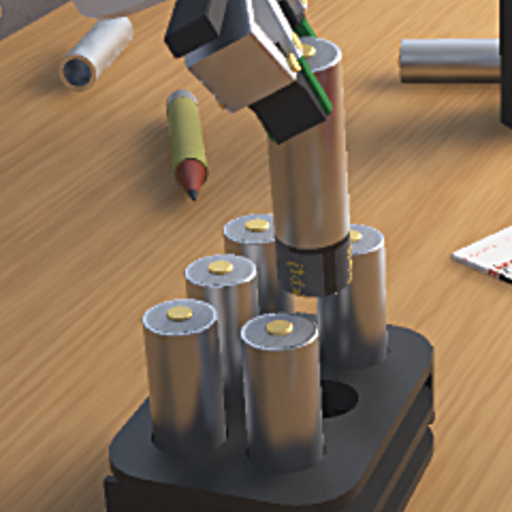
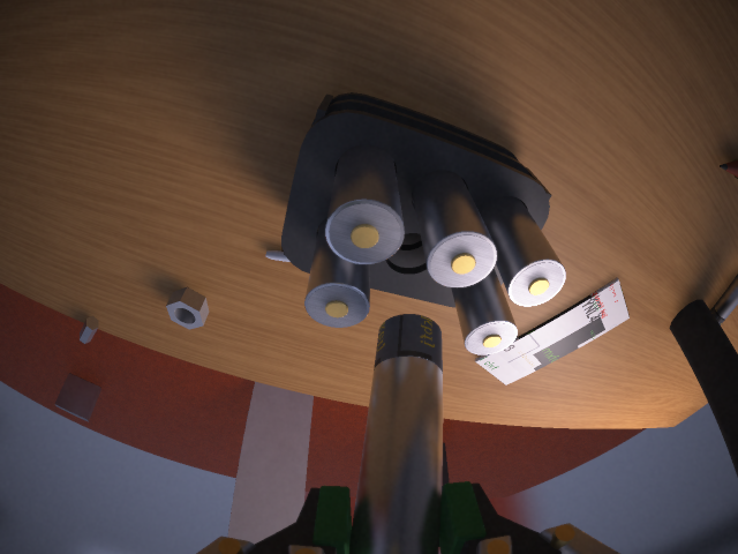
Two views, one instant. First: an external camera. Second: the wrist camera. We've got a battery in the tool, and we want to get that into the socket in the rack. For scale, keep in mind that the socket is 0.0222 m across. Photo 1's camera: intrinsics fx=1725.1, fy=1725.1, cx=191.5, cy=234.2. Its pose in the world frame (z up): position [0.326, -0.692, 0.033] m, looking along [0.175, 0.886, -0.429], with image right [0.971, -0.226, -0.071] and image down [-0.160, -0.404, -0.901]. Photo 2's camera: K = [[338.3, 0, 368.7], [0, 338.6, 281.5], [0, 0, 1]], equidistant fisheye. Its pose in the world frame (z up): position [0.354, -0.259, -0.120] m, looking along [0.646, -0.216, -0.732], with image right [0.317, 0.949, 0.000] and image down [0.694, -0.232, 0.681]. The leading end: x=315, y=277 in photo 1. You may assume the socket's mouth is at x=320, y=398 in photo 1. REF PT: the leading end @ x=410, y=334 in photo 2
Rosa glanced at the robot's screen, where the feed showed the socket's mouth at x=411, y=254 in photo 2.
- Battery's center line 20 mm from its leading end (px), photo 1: x=311, y=217
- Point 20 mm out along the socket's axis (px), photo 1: x=318, y=339
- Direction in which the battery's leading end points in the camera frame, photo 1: [0.09, 0.84, 0.53]
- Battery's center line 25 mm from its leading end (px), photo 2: x=406, y=401
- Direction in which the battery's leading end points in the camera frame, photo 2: [0.12, -0.67, 0.73]
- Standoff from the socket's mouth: 42.2 mm
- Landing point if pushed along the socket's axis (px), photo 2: x=401, y=254
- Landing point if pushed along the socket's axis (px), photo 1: x=320, y=406

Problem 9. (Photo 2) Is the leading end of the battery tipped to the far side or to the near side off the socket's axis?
Far side

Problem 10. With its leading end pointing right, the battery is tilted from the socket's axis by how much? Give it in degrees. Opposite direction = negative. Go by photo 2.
+7

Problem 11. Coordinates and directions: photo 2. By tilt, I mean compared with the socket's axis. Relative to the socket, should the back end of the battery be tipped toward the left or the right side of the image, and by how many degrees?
Toward the right side, 7 degrees

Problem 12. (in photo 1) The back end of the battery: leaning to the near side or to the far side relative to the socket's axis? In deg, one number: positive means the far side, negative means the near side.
-7
